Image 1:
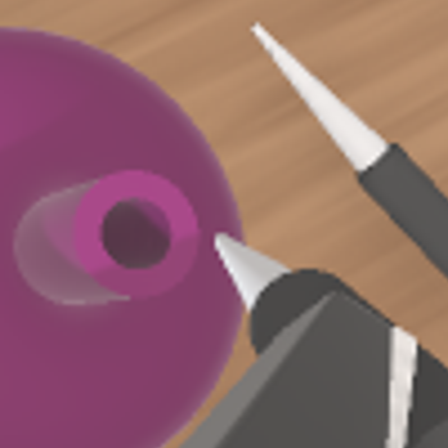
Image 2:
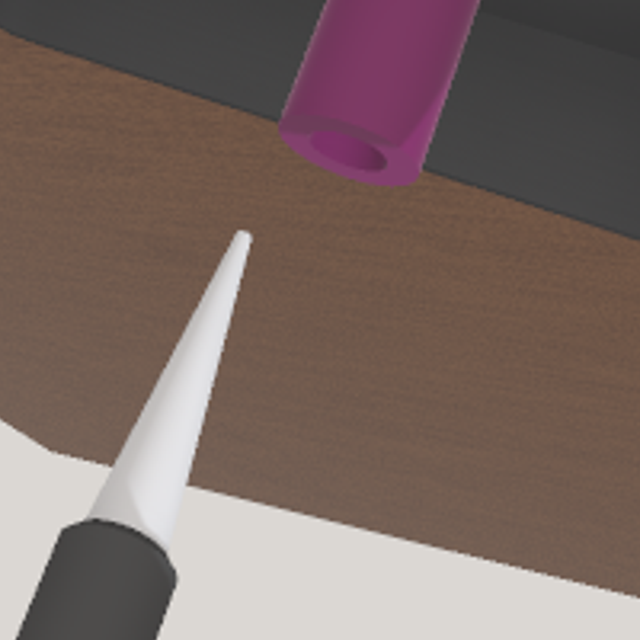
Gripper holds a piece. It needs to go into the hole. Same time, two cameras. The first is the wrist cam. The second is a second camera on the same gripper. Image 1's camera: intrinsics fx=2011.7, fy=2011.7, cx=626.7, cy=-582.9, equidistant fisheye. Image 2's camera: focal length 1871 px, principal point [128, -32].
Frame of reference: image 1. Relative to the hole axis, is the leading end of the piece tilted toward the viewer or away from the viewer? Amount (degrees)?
away, 7°
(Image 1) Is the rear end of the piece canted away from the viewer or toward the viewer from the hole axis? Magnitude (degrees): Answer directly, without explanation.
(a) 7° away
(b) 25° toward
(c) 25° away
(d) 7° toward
d
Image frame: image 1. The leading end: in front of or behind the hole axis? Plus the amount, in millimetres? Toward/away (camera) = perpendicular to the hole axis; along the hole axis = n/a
behind, 5.1 mm
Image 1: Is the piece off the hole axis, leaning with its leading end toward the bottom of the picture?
no
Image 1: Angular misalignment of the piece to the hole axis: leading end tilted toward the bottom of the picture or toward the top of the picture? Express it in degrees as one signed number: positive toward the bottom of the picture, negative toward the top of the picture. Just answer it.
-15
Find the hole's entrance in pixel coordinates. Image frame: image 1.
[136, 233]
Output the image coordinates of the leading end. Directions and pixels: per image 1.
[221, 240]
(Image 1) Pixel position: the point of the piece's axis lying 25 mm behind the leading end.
[289, 308]
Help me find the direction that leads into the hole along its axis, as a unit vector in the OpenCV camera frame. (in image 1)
[-0.46, 0.42, 0.78]
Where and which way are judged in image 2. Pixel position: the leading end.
[243, 236]
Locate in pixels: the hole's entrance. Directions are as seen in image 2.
[347, 151]
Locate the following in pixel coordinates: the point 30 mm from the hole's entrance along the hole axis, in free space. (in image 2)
[223, 488]
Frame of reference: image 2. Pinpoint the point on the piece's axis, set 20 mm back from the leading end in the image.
[163, 441]
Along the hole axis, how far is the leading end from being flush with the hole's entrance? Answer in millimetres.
10.3 mm
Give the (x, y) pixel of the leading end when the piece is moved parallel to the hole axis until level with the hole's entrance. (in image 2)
[285, 127]
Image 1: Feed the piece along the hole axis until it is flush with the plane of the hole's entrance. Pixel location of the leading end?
[191, 246]
